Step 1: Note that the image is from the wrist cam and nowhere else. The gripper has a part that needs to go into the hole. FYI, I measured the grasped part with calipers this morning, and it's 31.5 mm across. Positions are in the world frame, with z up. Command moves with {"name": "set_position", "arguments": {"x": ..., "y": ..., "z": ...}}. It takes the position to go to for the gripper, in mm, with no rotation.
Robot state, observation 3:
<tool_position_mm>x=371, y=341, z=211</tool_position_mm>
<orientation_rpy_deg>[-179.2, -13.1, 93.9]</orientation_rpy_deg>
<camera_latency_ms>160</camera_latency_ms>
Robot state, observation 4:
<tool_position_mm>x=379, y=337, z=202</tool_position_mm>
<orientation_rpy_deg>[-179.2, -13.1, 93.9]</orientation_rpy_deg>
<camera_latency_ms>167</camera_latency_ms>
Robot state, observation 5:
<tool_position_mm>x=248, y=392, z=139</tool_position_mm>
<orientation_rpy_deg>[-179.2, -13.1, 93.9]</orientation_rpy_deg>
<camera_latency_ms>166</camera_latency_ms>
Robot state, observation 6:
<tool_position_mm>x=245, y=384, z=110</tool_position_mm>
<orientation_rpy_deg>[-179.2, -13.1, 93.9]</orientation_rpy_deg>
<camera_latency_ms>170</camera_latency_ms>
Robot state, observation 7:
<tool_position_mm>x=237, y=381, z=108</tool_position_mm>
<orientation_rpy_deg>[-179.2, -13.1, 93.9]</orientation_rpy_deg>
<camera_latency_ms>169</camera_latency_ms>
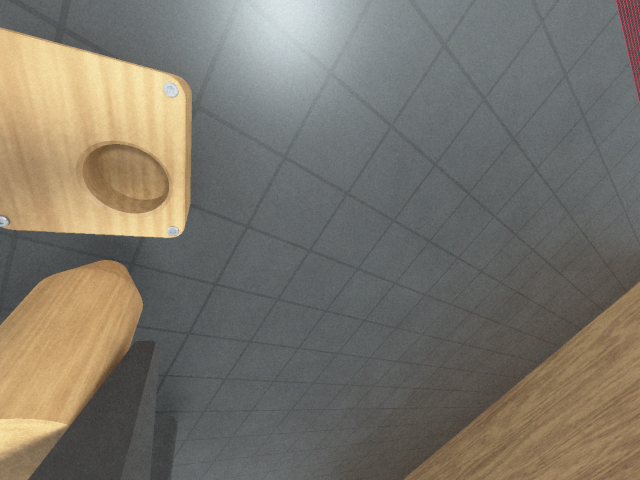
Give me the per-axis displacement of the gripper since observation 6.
x=-8, y=-3, z=-2

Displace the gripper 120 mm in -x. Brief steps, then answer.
Now at x=237, y=381, z=108
Move by x=-120, y=0, z=0
x: 237 - 120 = 117
y: 381 + 0 = 381
z: 108 + 0 = 108
Final answer: {"name": "set_position", "arguments": {"x": 117, "y": 381, "z": 108}}
